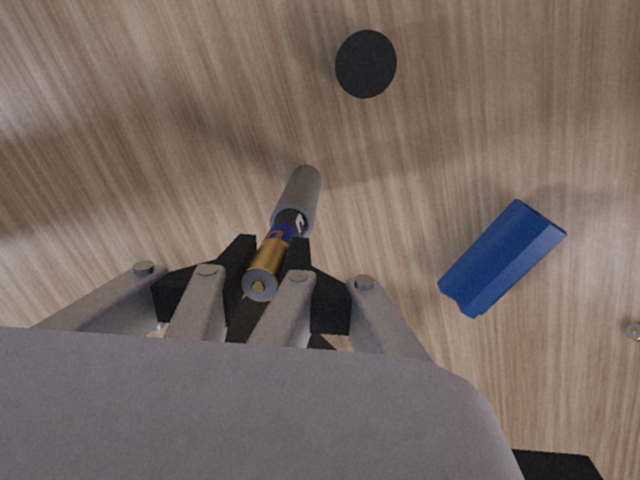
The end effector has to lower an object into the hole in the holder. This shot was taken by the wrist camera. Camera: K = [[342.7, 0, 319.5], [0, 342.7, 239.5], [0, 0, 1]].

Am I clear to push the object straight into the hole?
No. Swing the object's rear end 3 deg to the right, pivoting on its tip. Shift the object 1 mm away from the viewer. Then push it straight in.
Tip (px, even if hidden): (290, 222)
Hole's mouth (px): (291, 224)
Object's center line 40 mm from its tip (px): (263, 277)
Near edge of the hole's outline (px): (296, 210)
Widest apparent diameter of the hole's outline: 32 px
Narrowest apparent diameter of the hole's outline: 29 px
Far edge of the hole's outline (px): (286, 238)
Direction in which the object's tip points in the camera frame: [0.11, -0.42, 0.90]
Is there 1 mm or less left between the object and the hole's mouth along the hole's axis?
Yes
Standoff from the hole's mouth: 0 mm
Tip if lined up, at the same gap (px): (291, 225)
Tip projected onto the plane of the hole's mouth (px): (290, 222)
